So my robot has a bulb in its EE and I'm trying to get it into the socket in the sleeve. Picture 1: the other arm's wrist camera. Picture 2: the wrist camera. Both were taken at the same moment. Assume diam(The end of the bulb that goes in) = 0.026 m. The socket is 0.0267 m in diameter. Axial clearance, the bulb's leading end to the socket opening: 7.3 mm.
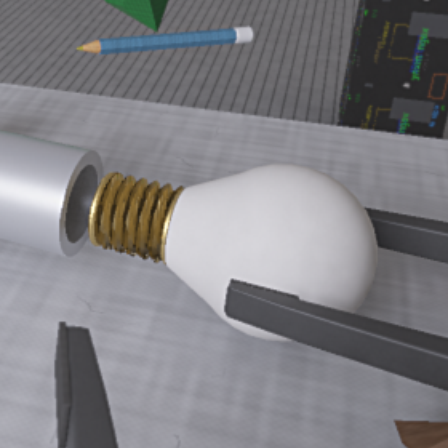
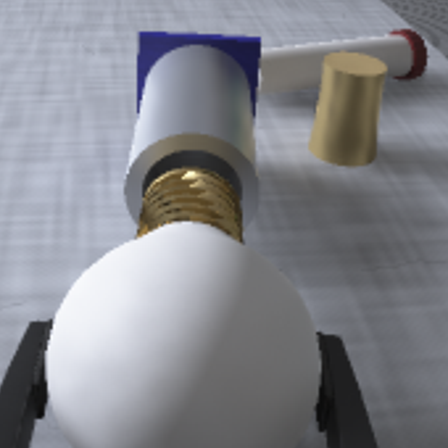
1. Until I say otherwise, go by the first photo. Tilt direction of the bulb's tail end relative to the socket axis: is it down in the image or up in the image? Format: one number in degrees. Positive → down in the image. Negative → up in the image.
0
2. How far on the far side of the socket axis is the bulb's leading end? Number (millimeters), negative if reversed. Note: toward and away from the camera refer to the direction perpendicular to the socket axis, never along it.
0
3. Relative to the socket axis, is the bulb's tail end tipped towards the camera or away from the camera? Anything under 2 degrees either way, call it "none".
none
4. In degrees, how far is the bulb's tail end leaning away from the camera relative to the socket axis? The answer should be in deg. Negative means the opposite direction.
0
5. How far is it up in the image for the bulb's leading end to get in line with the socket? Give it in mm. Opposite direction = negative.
0
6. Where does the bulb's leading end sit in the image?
(102, 208)
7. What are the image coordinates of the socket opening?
(82, 203)
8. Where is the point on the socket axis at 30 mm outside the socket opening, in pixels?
(169, 225)
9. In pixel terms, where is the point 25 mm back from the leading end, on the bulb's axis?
(176, 226)
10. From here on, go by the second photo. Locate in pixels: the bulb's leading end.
(191, 208)
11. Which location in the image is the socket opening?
(192, 194)
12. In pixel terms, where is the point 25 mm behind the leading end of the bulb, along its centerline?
(188, 267)
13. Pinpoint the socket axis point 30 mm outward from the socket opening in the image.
(188, 261)
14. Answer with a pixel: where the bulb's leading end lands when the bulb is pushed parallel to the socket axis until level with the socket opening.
(192, 193)
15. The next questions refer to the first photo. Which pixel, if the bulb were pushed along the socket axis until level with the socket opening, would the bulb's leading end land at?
(82, 203)
